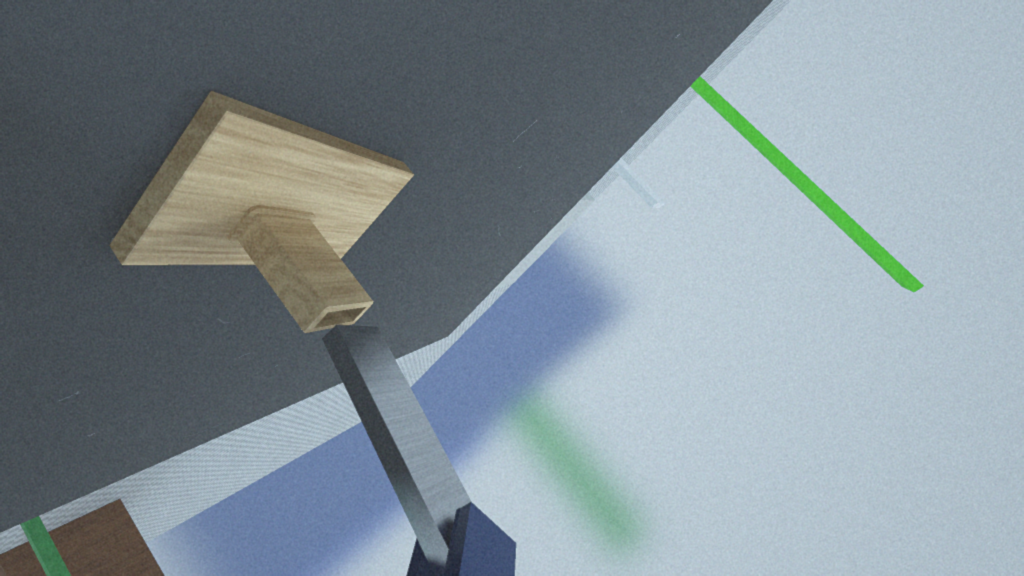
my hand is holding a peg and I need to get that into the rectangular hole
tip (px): (351, 332)
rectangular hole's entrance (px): (341, 317)
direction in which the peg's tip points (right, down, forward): [-0.53, -0.77, 0.36]
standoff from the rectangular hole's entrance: 5.3 mm
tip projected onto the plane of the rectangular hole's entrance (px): (341, 318)
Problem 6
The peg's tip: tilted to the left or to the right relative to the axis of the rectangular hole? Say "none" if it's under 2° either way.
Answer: right
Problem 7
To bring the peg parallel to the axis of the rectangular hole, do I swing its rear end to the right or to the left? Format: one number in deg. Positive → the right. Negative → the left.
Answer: 8
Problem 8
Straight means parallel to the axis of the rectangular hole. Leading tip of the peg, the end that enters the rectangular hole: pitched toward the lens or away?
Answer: Away
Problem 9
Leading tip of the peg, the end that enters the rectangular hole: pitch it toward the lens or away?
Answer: Toward the lens
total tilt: 12°
